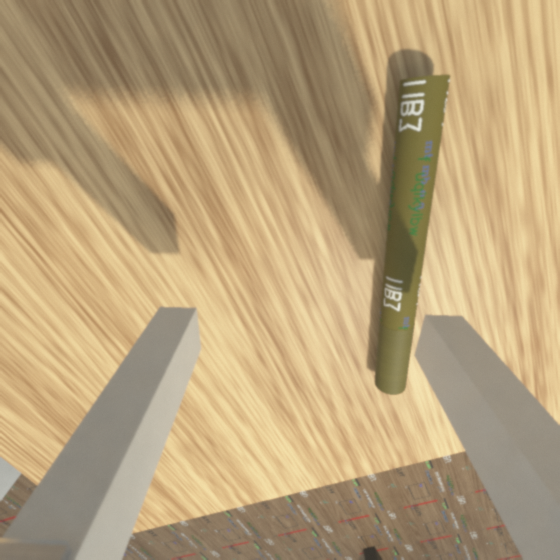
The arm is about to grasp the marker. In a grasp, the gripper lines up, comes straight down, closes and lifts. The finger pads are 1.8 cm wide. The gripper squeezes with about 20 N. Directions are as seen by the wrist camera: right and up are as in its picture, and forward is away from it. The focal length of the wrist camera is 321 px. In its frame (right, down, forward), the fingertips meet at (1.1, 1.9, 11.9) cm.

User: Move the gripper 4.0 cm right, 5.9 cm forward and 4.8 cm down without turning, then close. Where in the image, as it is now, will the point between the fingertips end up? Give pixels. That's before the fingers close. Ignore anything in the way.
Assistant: (371, 400)

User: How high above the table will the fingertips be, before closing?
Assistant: 0.9 cm

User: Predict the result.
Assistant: The fingers miss it, and close on air.

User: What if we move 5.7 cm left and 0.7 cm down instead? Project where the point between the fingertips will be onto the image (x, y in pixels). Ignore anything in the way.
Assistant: (154, 349)
